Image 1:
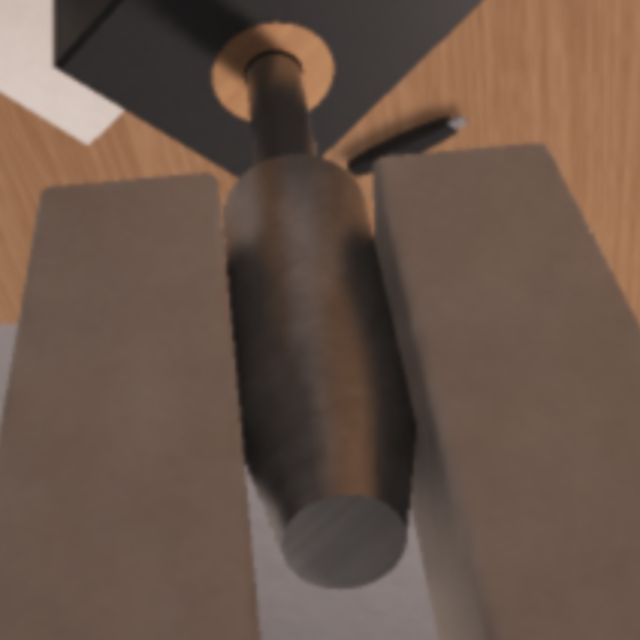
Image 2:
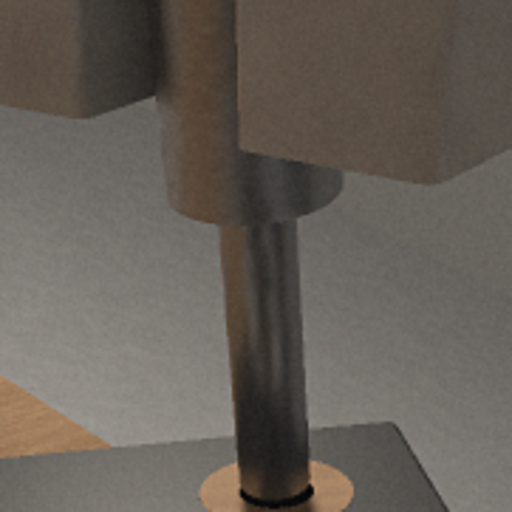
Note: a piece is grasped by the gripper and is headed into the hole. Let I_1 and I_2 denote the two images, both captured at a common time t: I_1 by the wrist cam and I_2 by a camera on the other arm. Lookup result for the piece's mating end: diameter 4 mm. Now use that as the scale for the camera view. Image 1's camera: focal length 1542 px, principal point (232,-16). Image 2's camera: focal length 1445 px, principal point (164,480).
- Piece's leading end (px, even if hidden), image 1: (273,74)
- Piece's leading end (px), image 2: (275,488)
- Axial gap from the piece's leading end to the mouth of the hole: 0.3 mm
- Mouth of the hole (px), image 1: (273,73)
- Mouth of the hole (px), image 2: (276,491)
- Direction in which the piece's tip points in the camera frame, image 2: [0.10, 0.83, 0.55]
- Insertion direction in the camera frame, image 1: [-0.10, -0.53, 0.84]
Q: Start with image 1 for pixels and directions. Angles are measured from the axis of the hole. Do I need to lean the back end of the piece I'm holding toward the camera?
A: No.
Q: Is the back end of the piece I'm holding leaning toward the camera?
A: Yes.
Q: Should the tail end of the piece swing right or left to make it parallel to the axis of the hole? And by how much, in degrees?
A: Right, 1°
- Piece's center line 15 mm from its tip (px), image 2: (258,244)
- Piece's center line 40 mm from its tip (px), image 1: (333,473)
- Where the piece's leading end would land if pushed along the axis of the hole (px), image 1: (272,72)
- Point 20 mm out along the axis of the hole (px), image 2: (269,139)
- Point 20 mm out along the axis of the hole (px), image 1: (312,264)
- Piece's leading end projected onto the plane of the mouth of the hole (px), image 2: (275,492)
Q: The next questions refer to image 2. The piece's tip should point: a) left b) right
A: a
